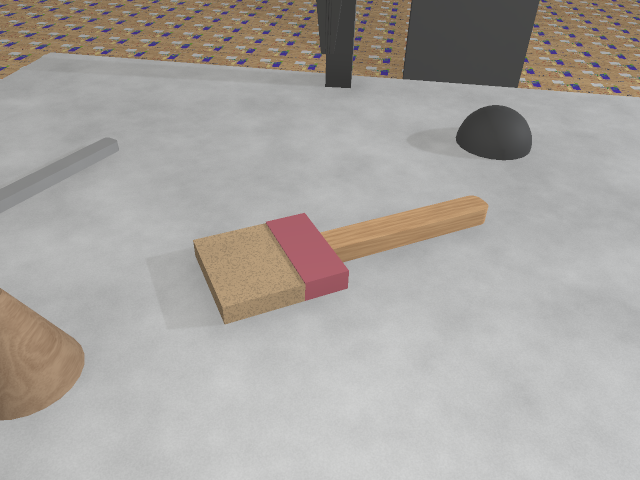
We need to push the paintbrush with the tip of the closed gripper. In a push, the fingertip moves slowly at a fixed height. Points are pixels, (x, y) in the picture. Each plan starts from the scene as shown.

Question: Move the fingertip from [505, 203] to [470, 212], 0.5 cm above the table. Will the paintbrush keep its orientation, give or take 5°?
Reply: Yes.

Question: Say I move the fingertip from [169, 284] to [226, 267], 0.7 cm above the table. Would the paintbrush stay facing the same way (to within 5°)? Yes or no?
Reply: Yes

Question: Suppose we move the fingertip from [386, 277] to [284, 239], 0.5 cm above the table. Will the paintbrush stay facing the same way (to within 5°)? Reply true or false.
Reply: true

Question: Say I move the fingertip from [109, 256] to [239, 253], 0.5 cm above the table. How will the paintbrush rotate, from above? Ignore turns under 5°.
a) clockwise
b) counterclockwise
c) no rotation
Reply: c

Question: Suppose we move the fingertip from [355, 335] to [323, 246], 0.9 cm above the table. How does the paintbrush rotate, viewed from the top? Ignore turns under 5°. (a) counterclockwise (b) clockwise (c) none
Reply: c

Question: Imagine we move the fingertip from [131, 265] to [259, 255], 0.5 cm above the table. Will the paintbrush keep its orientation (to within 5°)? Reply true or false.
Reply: true

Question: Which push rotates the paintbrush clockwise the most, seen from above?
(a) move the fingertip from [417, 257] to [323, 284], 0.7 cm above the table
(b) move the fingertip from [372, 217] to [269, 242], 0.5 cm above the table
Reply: (a)

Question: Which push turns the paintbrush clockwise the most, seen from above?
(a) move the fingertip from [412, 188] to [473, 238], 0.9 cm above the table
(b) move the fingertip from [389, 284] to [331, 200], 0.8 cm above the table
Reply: (a)
